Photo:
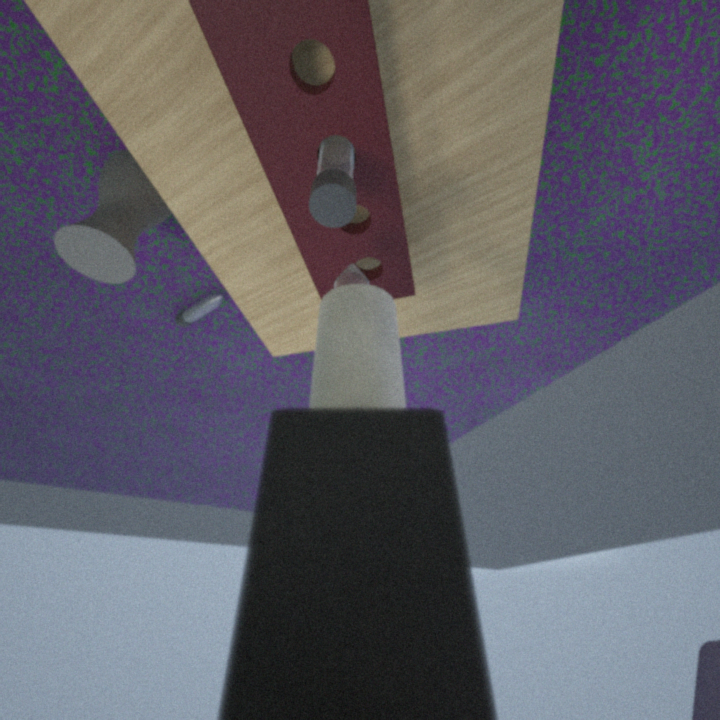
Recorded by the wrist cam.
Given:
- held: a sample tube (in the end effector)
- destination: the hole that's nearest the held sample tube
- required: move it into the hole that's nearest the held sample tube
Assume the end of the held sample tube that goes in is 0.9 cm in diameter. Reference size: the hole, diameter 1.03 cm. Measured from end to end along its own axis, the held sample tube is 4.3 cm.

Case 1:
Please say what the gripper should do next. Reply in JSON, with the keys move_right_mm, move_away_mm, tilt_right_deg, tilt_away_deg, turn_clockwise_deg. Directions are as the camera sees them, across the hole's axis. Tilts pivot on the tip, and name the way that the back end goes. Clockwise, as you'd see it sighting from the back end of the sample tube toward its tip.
{"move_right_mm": 0.4, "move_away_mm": 0.0, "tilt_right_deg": 0, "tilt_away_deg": 4, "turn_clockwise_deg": 0}
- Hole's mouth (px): x=354, y=220
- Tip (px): x=352, y=267
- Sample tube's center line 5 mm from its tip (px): x=352, y=278
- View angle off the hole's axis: 33°
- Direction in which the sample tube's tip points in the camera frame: [0.00, -0.76, 0.65]
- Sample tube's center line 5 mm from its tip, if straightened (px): x=352, y=279
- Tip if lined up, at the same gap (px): x=353, y=267
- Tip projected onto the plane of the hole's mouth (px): x=353, y=220
